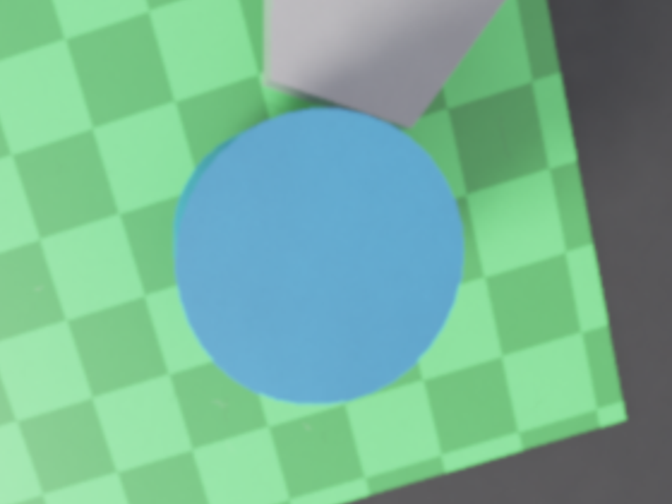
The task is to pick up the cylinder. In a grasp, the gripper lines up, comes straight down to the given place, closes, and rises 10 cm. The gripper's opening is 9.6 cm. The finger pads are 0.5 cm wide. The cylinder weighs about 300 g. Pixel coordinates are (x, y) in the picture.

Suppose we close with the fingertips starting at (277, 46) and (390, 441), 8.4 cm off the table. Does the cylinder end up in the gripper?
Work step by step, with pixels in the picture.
Way in: clear.
The fingers overlap it by 2.7 cm from their tips.
Width at the pads: 6.0 cm
Once gripped, the pads press on it about 10° from head-on.
Weight: about 300 g
Center of mass: (293, 245), 0.7 cm horizontally from the middle of where it's gripped
The pads can hold that.
Answer: Yes.
